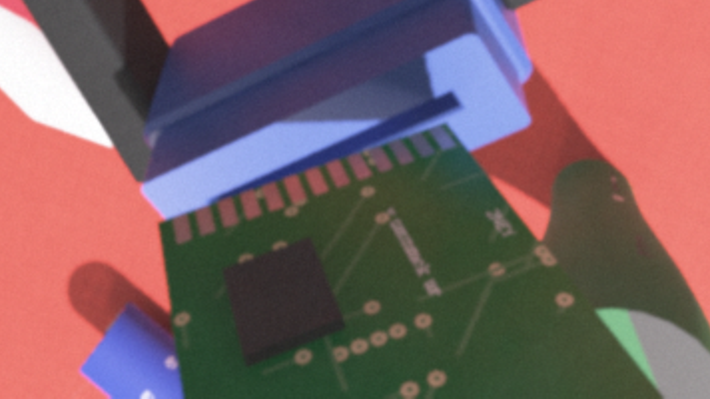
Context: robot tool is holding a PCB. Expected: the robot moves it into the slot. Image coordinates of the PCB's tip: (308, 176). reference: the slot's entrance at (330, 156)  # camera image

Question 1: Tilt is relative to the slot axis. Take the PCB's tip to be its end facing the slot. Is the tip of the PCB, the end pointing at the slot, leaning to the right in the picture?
No

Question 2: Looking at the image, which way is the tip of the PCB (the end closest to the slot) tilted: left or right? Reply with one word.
left

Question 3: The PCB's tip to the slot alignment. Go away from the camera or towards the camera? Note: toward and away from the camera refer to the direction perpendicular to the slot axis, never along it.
away

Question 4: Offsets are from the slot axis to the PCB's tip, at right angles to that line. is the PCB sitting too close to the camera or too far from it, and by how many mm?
too close to the camera, 3.2 mm

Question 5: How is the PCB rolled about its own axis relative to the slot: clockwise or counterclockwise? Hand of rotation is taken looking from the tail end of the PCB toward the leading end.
clockwise

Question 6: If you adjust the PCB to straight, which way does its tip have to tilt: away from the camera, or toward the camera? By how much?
Toward the camera, 12 degrees

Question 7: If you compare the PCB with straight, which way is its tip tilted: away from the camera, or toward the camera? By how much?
Away from the camera, 12 degrees

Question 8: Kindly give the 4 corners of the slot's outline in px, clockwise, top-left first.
(207, 201), (451, 92), (461, 107), (218, 215)

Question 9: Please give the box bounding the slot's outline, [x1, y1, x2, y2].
[207, 92, 461, 215]

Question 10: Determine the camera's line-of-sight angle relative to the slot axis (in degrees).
43

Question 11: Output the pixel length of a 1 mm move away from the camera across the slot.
7.9

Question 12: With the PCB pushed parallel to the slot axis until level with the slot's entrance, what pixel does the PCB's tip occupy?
(311, 129)

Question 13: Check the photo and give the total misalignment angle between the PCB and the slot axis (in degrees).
21
